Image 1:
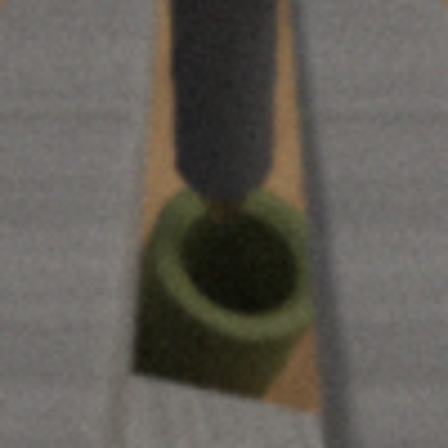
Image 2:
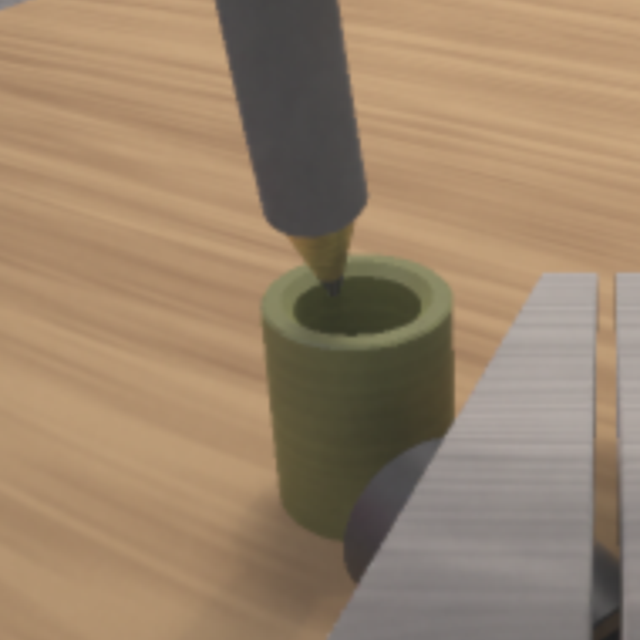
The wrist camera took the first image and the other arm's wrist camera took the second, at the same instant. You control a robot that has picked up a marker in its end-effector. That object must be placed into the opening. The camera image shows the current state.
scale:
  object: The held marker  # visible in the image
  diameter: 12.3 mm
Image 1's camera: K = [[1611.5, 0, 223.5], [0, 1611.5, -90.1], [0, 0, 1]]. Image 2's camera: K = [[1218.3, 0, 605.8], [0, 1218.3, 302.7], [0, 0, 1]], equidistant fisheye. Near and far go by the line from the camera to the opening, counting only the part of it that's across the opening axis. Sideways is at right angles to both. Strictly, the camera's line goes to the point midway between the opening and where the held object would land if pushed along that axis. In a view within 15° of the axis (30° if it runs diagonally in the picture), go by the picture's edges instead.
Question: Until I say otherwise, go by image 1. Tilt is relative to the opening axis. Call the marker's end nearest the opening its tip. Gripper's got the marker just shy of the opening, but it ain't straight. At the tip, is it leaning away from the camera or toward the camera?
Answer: Away

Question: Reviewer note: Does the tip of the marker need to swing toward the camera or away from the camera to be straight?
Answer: The tip needs to swing 8° toward the camera.

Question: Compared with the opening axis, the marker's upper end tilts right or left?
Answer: left

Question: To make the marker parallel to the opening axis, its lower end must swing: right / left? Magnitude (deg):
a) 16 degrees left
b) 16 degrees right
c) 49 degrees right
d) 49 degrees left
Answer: a

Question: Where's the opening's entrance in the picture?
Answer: (242, 254)

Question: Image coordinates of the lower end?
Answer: (223, 231)

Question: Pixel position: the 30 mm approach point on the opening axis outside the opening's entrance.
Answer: (320, 111)

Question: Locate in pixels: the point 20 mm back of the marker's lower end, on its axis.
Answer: (223, 133)

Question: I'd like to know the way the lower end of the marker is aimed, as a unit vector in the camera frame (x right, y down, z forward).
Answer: [0.00, 0.73, 0.69]

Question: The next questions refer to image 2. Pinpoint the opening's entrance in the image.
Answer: (356, 296)

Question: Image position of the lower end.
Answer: (334, 292)

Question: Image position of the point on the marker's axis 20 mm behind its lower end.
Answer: (308, 167)

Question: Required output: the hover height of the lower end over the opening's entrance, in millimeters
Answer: 1.9

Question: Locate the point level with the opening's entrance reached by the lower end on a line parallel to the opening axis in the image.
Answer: (335, 306)

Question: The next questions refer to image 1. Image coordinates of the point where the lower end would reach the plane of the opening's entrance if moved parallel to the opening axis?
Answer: (219, 239)
